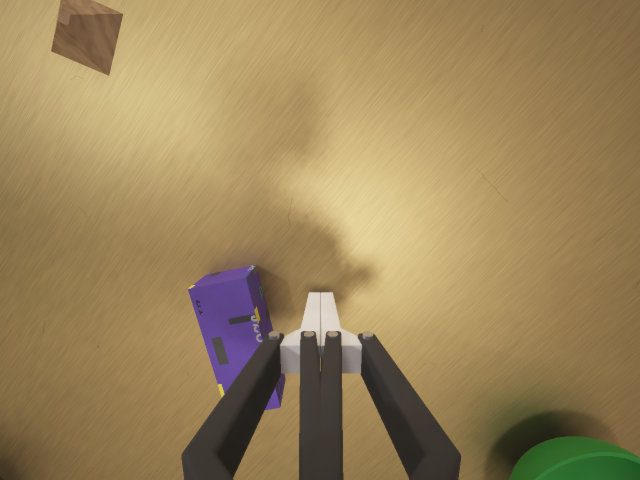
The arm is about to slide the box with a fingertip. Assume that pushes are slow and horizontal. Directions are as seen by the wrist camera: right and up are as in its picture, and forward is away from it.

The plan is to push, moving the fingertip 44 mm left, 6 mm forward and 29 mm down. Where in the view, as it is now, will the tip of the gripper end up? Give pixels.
(253, 344)

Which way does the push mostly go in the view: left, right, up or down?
left

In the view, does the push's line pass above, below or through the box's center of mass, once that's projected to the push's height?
Below it

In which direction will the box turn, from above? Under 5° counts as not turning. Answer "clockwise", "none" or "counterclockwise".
clockwise

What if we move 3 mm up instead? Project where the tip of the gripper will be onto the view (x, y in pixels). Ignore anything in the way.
(320, 297)
